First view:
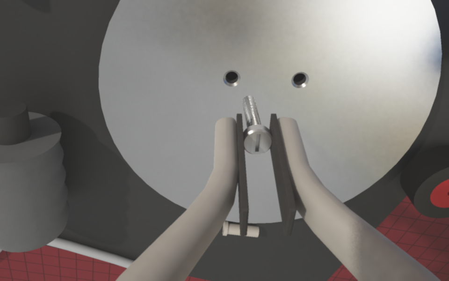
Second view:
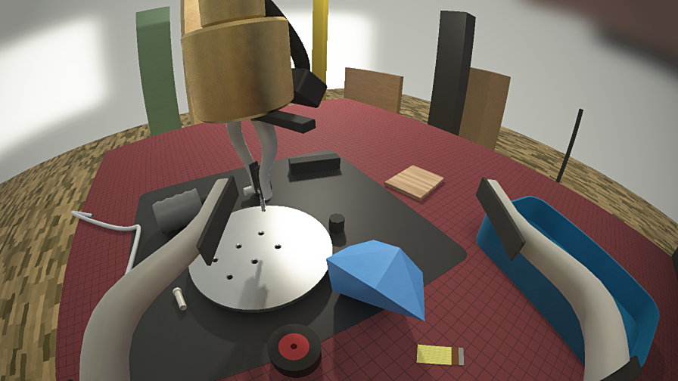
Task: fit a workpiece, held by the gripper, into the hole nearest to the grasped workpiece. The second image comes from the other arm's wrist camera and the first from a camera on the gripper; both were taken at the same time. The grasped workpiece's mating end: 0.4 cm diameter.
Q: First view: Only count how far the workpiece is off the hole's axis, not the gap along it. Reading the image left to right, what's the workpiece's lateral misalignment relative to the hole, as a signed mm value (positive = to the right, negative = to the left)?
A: +5 mm
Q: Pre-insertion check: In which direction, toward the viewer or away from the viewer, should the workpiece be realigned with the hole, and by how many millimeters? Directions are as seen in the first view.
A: Away from the viewer, 4 mm
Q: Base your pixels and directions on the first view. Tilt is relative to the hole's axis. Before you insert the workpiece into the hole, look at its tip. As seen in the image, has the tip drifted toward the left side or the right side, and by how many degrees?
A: The left side, 2 degrees
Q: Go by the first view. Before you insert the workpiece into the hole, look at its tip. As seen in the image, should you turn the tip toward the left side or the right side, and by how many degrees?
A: The right side, 2 degrees
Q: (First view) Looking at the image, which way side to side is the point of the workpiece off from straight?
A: Left
